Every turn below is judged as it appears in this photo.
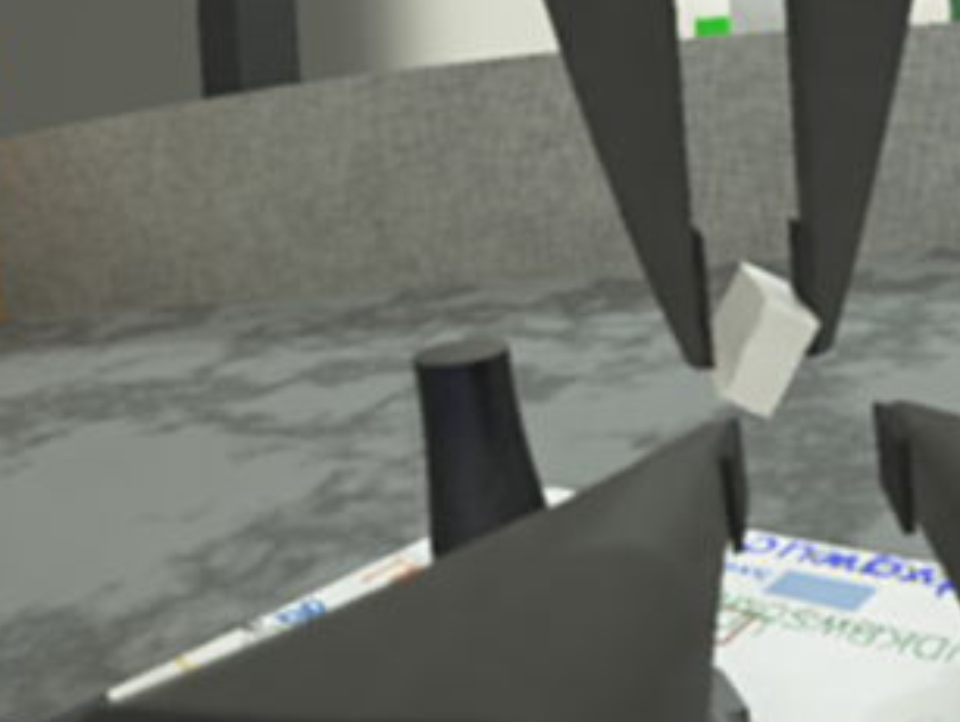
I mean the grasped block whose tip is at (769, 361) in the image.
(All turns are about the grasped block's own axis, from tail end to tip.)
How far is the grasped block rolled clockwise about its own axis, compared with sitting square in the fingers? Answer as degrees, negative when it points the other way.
32
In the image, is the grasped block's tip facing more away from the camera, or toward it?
toward
